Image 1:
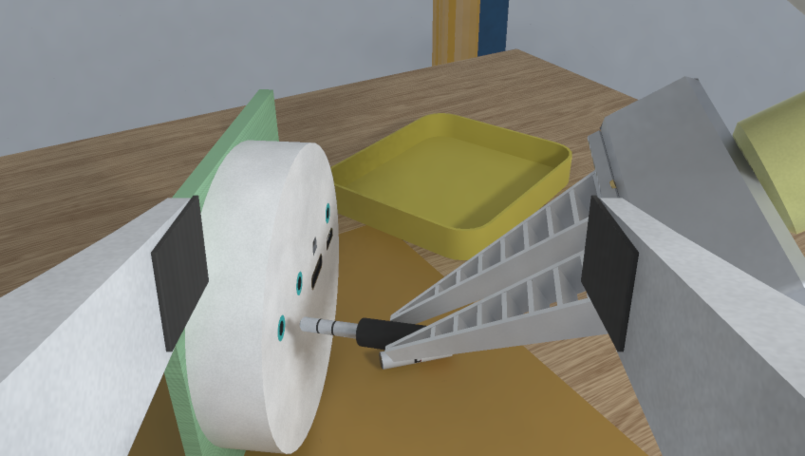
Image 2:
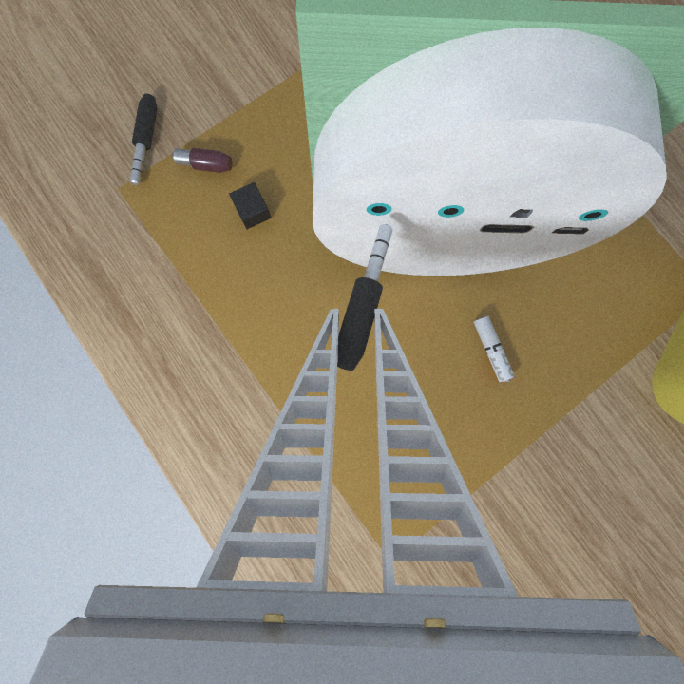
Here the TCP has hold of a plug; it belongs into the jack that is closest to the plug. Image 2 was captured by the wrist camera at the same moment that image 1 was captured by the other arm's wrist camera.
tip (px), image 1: (302, 323)
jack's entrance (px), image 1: (281, 328)
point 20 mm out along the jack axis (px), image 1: (326, 331)
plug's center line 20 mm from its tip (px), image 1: (341, 329)
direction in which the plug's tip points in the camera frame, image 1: [-0.91, -0.05, 0.42]
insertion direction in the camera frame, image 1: [-0.99, -0.05, 0.11]
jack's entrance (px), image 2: (379, 209)
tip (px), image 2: (386, 227)
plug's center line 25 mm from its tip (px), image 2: (372, 274)
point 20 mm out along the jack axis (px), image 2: (378, 251)
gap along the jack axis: 8.6 mm
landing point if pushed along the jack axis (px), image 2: (386, 209)
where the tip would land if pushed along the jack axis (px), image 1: (283, 322)
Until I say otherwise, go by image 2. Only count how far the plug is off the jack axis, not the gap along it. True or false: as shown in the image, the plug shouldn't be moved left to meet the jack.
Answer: False
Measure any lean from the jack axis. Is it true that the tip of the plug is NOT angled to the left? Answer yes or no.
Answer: yes
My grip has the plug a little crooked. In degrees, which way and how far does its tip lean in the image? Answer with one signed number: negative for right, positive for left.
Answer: -14°
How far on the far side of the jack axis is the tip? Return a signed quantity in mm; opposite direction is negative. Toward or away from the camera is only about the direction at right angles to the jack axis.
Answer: -0.1
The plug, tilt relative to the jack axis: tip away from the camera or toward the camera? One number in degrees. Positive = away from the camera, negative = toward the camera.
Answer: 11
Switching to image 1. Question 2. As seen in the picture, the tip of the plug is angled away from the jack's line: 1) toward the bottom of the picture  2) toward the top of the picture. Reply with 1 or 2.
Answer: 2
